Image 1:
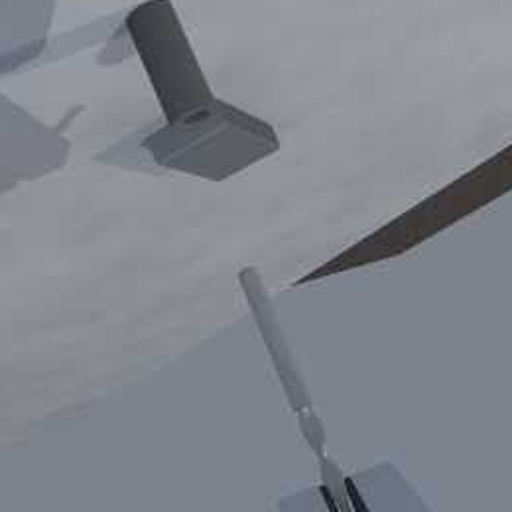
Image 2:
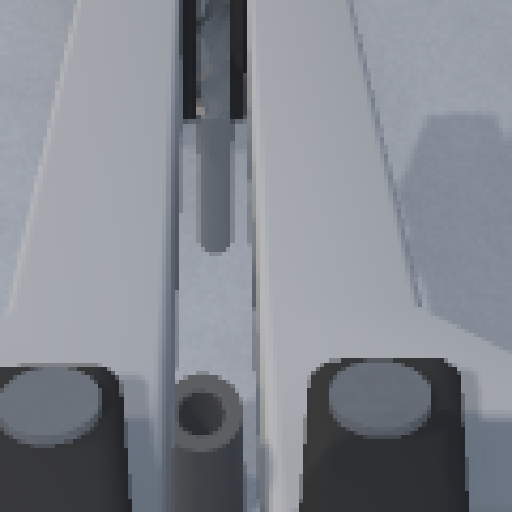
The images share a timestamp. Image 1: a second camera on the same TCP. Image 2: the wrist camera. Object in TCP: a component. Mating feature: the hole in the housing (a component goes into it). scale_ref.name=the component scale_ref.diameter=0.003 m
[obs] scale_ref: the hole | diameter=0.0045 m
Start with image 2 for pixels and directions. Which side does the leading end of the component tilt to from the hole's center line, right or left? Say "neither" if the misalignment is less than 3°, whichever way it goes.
neither

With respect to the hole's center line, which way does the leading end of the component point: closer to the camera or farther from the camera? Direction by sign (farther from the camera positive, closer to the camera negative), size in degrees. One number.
4

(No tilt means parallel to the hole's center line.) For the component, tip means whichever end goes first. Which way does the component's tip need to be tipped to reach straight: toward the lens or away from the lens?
Toward the lens, by 4°.

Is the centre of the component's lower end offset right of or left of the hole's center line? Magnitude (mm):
2.0 mm right

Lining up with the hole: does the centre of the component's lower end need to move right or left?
Left

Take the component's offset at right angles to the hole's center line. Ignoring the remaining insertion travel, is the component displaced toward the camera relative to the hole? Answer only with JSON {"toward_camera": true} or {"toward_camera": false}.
{"toward_camera": false}

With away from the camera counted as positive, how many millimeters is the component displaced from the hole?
3.1 mm
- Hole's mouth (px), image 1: [194, 119]
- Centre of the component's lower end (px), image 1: [246, 270]
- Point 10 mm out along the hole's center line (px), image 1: [219, 175]
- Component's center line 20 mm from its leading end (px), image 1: [297, 394]
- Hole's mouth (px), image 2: [202, 412]
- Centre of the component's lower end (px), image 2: [215, 239]
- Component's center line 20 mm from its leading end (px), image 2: [215, 117]
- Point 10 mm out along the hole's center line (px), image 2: [199, 358]
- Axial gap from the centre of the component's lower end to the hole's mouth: 24.5 mm
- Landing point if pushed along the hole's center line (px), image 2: [220, 380]
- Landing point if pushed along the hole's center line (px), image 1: [185, 130]

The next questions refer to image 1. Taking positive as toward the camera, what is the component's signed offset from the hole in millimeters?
-3.1 mm
